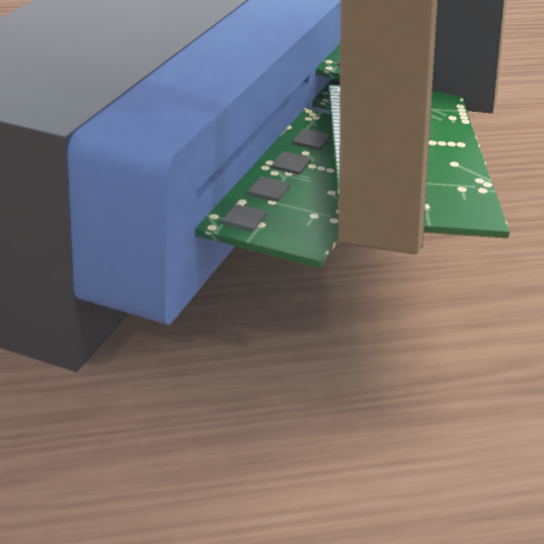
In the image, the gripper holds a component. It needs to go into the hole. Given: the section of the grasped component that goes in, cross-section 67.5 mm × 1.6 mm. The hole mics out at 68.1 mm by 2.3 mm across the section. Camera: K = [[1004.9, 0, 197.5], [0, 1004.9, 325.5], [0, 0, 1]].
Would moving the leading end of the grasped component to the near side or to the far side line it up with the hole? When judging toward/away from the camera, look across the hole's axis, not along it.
near side
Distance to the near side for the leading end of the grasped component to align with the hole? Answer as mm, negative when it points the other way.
4.0
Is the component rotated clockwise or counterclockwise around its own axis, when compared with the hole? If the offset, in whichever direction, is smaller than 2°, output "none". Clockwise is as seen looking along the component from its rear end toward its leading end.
none
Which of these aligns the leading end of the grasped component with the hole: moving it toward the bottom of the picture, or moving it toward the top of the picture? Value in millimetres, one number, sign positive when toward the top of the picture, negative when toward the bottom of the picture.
0.0
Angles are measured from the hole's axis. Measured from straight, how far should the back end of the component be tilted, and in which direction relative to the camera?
19°, toward the camera
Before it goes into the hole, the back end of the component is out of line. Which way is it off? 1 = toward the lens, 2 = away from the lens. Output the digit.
2
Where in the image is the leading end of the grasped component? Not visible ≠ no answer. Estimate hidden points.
[333, 147]
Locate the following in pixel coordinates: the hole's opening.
[258, 130]
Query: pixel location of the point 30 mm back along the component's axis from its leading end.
[468, 156]
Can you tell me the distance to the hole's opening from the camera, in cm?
23.0 cm
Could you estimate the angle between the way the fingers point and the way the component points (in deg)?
96°
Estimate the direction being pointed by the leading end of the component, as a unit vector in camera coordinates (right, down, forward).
[-1.00, -0.07, 0.03]
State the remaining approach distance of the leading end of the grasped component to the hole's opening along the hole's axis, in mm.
16.5 mm
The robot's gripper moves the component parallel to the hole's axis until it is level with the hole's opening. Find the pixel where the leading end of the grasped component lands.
[264, 132]
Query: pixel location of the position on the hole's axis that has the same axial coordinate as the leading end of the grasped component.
[329, 146]
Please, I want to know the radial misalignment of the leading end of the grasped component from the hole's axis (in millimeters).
4.0 mm
